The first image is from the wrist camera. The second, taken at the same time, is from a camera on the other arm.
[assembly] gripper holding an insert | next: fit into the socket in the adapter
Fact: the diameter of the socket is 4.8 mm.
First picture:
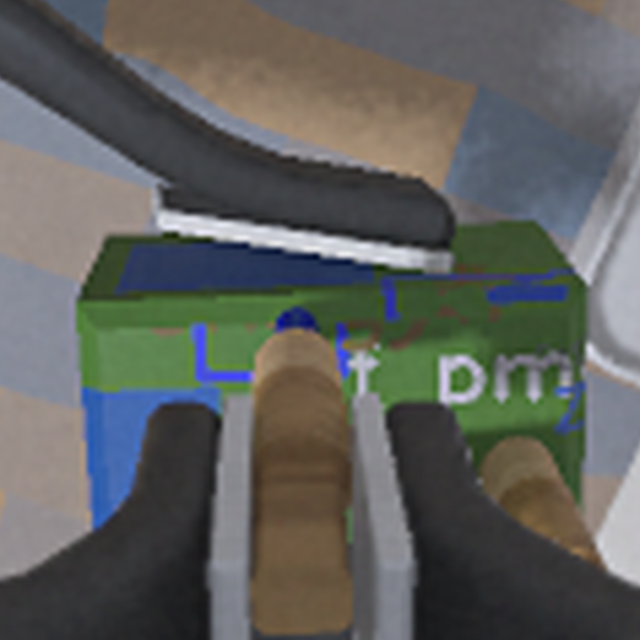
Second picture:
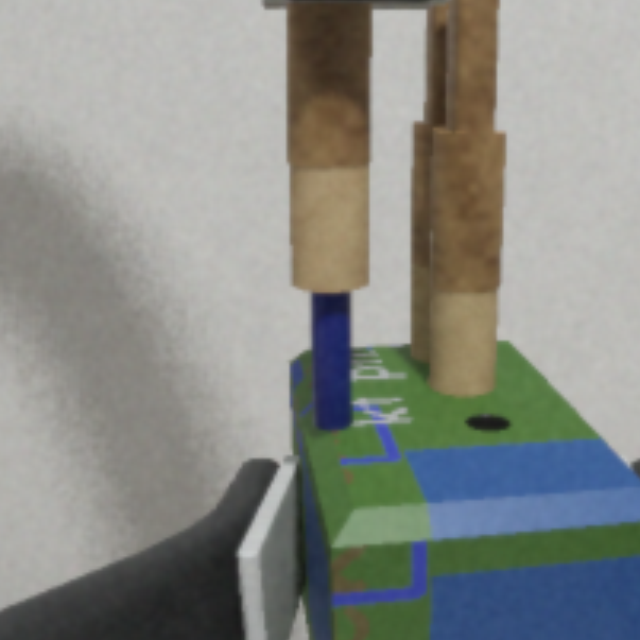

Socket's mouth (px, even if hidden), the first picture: [282, 480]
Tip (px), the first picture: [295, 327]
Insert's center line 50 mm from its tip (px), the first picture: [299, 507]
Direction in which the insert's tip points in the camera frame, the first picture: [-0.01, -0.30, 0.95]
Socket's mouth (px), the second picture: [488, 422]
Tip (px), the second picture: [333, 423]
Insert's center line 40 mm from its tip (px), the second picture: [329, 35]
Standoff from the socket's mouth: 0.2 mm
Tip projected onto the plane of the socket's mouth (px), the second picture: [333, 425]
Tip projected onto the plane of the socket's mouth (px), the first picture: [295, 326]

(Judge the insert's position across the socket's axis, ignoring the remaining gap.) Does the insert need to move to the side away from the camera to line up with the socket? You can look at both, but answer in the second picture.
Yes

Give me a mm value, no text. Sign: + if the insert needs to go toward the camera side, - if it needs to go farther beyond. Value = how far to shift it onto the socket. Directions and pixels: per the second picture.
-1.3

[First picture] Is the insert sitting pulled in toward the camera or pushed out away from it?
Pulled in toward the camera, 16.5 mm.

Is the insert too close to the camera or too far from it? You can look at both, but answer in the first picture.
Too close

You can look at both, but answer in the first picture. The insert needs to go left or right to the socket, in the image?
Left

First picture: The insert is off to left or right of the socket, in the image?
Right
